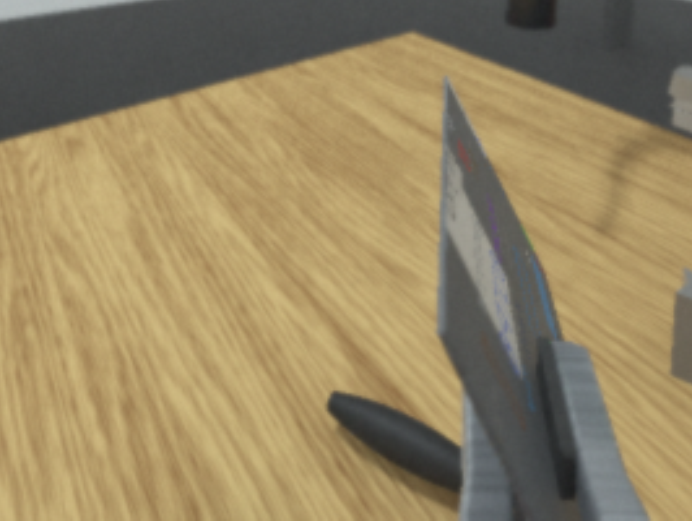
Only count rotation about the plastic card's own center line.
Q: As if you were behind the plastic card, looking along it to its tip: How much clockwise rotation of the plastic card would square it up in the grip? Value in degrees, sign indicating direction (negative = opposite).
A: 29
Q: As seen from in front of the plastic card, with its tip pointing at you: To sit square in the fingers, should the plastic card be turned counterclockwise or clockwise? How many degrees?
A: 29° counterclockwise
